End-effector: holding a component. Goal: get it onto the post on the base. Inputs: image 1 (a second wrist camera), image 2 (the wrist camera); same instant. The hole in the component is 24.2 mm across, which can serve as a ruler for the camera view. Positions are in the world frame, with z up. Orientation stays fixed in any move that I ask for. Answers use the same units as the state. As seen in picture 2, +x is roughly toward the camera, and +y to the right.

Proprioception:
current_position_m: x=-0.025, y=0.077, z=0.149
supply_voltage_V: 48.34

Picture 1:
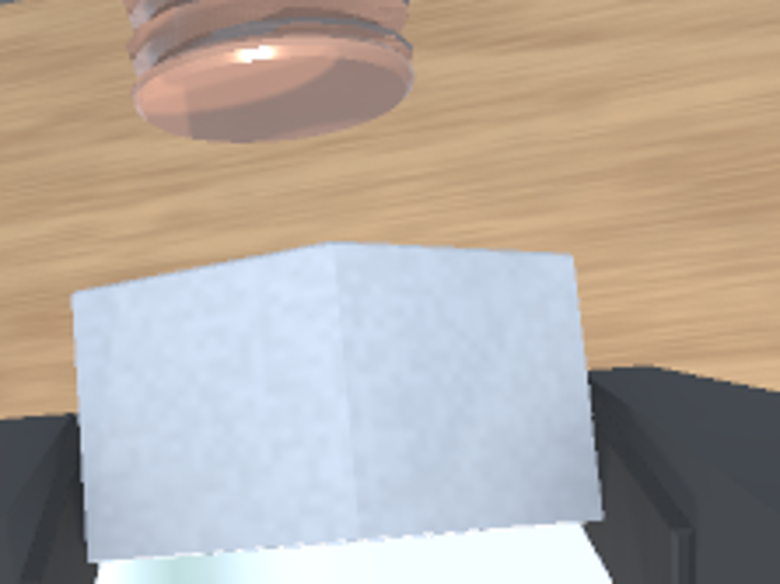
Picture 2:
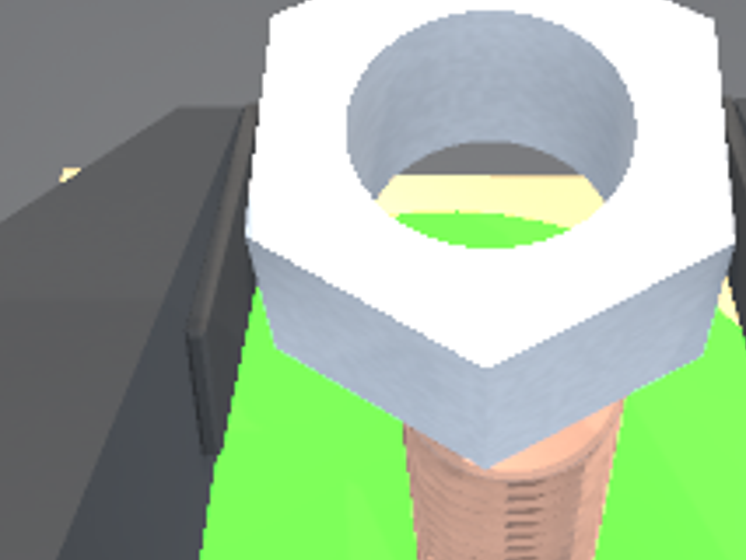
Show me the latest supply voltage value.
48.34 V

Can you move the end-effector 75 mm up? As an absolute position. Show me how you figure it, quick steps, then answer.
Now at x=-0.025, y=0.077, z=0.149
Move by x=0.000, y=0.000, z=0.075
x: -0.025 + 0.000 = -0.025
y: 0.077 + 0.000 = 0.077
z: 0.149 + 0.075 = 0.224
So: x=-0.025, y=0.077, z=0.224
